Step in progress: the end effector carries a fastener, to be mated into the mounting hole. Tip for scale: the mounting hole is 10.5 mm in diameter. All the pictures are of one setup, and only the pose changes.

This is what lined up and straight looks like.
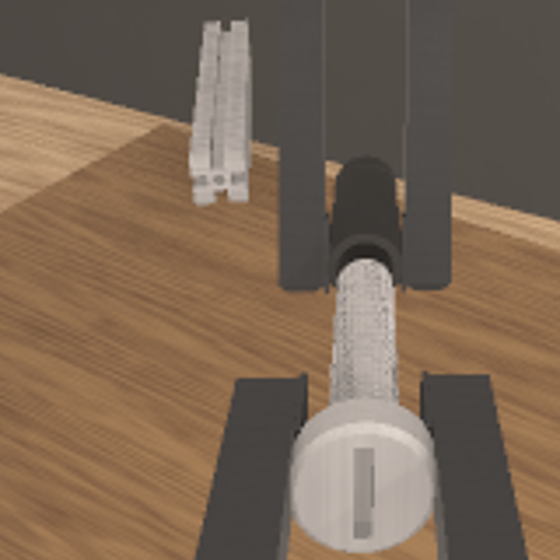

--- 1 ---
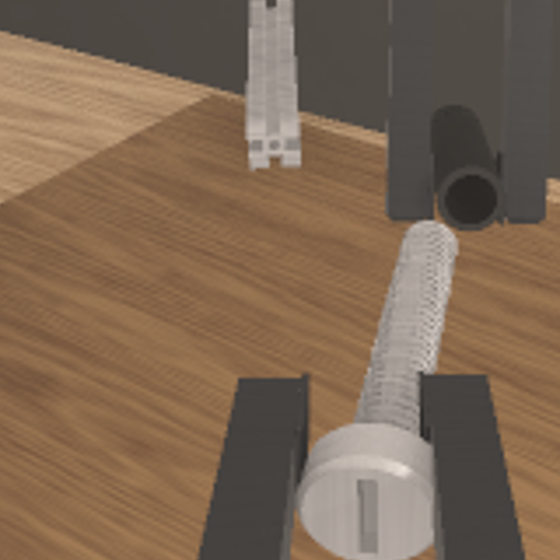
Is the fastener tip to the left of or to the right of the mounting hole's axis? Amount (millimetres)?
Left, 9 mm

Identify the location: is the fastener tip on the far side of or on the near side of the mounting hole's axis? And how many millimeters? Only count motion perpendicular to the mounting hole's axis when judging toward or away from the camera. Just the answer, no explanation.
Near side, 2 mm
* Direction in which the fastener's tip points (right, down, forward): [0.07, -0.47, 0.88]
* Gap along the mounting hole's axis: 22 mm

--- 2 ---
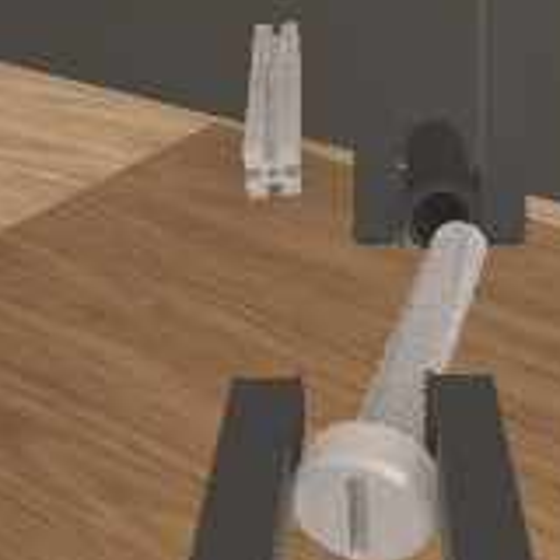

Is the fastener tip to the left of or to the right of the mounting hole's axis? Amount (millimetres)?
Right, 3 mm

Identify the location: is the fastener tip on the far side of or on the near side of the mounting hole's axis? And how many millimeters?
Far side, 2 mm
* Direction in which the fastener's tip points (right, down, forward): [0.18, -0.47, 0.87]
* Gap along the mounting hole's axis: 7 mm
